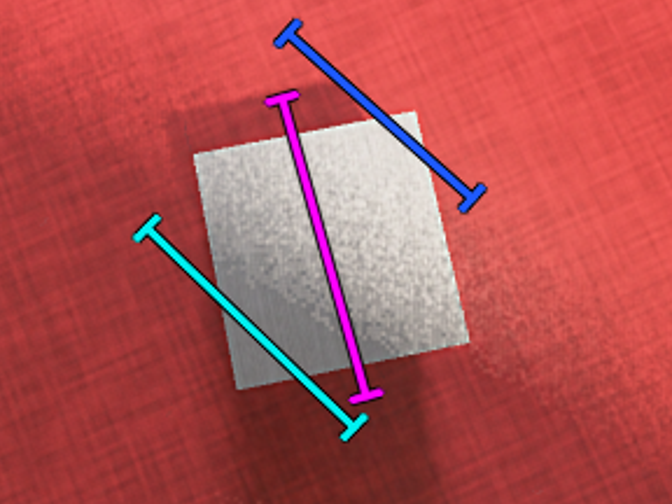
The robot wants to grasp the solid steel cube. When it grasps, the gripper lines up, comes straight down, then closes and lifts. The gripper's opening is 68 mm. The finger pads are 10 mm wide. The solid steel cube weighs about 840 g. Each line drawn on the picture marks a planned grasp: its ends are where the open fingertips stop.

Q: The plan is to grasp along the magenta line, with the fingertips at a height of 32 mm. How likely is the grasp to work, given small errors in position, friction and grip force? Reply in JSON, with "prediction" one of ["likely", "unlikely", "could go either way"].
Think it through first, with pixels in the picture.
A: Open fingertips: (282, 98) and (366, 396)
Way in: clear.
The fingers overlap it by 16 mm from their tips.
Width at the pads: 47 mm
Once gripped, the pads press on it head-on.
Weight: about 840 g
Center of mass: (316, 240), 1 mm horizontally from the middle of where it's gripped
The pads can hold that.
Answer: {"prediction": "likely"}
